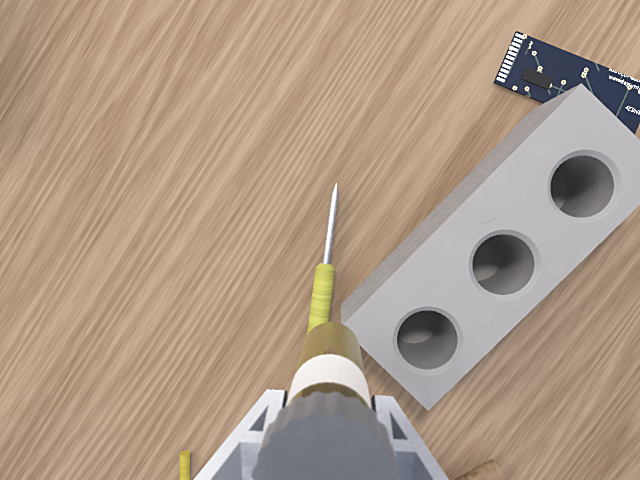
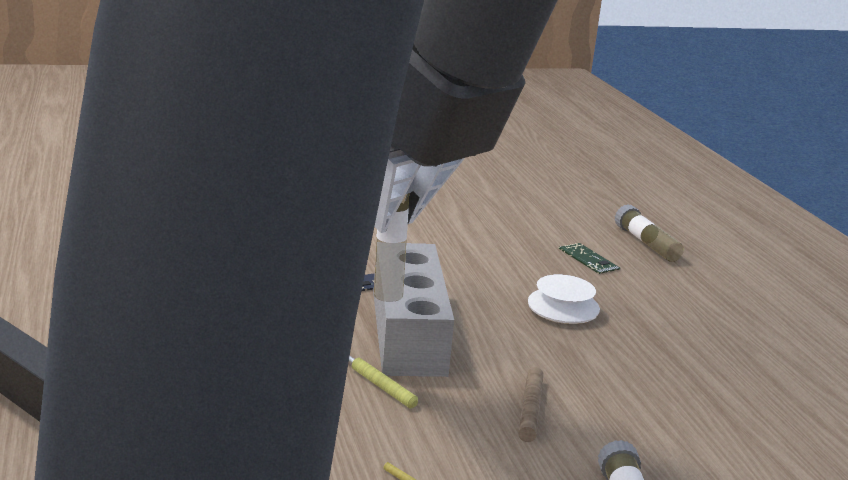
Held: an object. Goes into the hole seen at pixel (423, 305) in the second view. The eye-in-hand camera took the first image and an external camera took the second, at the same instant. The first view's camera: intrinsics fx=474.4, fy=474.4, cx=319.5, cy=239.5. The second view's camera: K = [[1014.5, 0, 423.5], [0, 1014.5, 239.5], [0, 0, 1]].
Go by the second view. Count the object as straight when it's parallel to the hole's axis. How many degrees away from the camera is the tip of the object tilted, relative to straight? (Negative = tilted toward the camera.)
-2°
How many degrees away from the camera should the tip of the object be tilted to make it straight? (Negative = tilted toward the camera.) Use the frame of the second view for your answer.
2°
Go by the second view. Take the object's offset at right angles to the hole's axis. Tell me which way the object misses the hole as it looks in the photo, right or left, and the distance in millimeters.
Left, 23.8 millimeters
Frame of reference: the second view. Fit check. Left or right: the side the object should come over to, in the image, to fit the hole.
Right
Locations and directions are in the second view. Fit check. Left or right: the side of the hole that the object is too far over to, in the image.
Left
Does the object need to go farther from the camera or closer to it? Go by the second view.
Farther from the camera, by 25.9 mm.
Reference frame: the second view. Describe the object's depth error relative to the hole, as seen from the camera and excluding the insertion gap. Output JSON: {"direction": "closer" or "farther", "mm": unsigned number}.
{"direction": "closer", "mm": 25.9}
